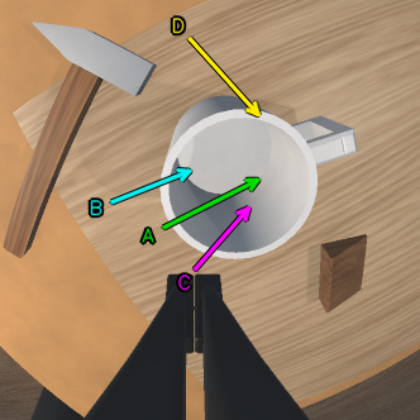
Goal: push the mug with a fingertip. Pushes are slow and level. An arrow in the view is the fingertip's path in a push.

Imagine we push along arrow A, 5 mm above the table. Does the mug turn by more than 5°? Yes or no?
Yes
